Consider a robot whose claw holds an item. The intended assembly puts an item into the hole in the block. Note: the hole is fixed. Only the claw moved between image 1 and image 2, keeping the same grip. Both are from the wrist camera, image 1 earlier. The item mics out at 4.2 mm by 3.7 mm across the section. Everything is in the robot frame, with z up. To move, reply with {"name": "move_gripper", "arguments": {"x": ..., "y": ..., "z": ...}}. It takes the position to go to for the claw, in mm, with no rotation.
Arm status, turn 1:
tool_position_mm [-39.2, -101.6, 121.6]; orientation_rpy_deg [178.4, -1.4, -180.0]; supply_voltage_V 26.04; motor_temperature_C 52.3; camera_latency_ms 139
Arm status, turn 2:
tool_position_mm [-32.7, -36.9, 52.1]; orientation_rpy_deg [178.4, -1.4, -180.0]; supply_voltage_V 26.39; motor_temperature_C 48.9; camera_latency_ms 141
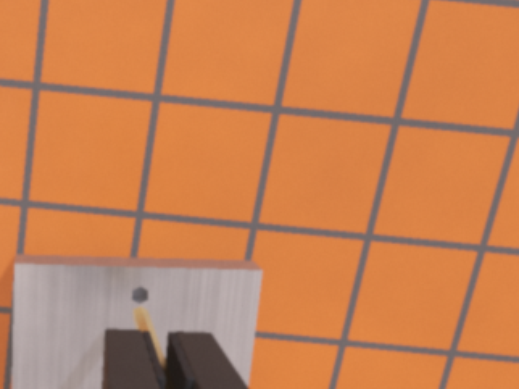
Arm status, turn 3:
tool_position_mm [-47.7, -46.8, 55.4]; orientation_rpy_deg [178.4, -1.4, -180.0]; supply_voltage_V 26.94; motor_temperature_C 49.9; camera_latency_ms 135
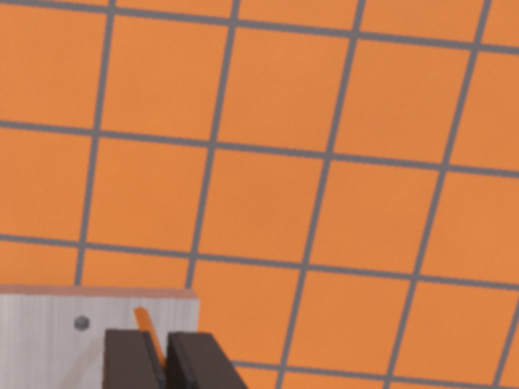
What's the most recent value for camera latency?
135 ms
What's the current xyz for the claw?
[-47.7, -46.8, 55.4]
